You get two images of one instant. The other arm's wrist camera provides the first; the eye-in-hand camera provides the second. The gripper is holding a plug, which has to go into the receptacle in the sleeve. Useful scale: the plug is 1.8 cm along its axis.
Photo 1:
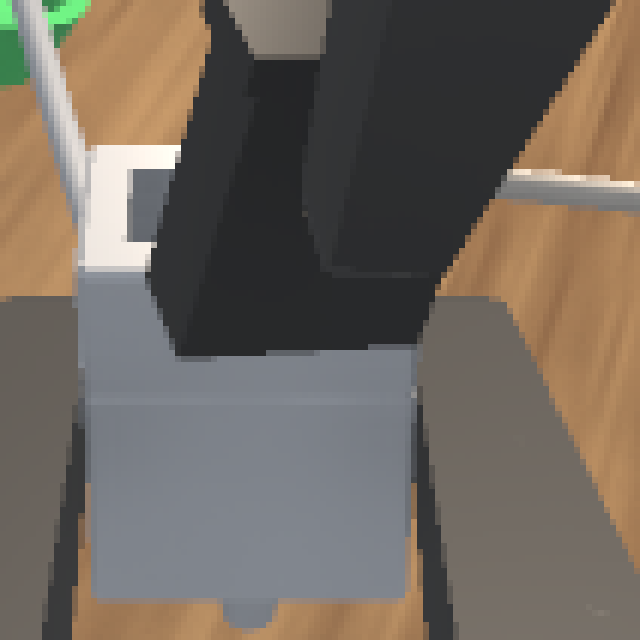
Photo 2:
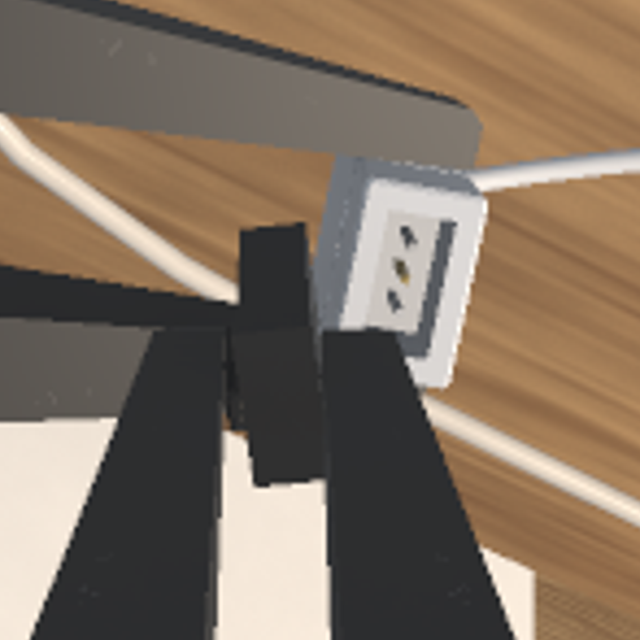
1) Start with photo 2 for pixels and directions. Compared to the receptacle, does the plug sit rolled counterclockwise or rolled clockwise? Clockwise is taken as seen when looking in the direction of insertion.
Counterclockwise

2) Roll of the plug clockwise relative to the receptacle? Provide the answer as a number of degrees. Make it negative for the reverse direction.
-18.6

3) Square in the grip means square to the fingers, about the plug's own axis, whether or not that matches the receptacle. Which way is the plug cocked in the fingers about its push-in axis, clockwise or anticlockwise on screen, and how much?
anticlockwise, 7.3°

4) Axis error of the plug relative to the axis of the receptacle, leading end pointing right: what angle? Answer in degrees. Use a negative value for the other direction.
+6.4

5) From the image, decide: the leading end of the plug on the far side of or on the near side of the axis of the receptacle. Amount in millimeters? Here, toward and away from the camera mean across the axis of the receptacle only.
3.8 mm to the near side

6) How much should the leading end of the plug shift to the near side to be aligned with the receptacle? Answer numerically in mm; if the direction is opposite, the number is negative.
-3.8

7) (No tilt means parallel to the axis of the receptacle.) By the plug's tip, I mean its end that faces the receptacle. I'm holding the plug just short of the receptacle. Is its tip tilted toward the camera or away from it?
Toward the camera.

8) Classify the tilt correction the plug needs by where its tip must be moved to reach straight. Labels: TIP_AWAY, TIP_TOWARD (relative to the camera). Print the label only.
TIP_AWAY
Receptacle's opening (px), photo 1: (248, 204)
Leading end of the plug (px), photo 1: (279, 315)
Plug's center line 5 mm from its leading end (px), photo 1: (305, 235)
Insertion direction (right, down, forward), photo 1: [0.00, 0.85, 0.53]
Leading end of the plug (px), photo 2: (281, 286)
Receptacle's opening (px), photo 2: (408, 285)
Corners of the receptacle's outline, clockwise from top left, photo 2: (388, 209), (457, 221), (427, 360), (359, 348)
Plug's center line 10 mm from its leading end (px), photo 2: (282, 352)
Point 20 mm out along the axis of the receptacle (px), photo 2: (443, 366)
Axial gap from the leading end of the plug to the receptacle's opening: 2.1 mm
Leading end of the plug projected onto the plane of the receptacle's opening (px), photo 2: (280, 279)
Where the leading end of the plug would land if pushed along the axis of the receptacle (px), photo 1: (278, 349)
